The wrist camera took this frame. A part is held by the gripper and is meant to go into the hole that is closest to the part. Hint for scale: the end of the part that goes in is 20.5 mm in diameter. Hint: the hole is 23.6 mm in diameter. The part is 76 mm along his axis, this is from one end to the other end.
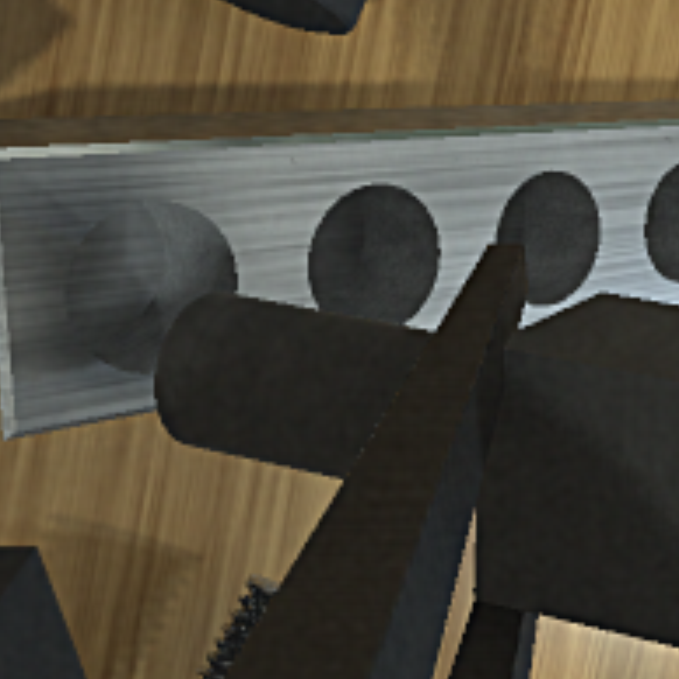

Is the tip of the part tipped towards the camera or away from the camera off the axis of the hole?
towards

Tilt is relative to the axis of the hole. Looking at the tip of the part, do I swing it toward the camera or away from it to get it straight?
Away

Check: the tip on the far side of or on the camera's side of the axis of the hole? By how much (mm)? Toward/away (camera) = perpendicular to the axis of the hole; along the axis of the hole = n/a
far side, 4.8 mm

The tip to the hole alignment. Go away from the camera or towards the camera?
towards
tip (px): x=210, y=369
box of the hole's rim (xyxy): [65, 200, 237, 373]
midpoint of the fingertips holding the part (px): x=524, y=377
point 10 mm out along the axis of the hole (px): x=194, y=302
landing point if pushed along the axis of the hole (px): x=163, y=349
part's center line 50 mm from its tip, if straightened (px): x=449, y=468
